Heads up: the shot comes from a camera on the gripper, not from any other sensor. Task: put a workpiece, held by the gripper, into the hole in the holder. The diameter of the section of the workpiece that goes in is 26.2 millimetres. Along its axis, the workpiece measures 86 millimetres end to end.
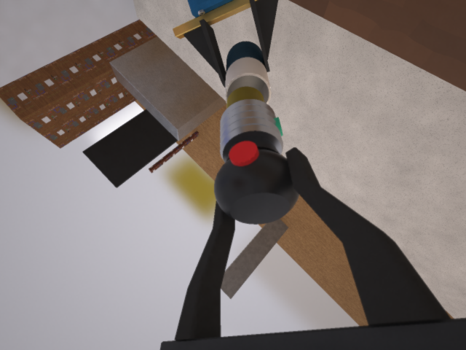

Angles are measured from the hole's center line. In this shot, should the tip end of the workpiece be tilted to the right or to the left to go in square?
It should be tilted to the right.
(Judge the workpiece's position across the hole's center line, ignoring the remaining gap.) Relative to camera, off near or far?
Far
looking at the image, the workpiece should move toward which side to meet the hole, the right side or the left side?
the right side
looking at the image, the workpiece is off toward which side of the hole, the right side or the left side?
the left side
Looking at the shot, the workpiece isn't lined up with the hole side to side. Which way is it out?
Left
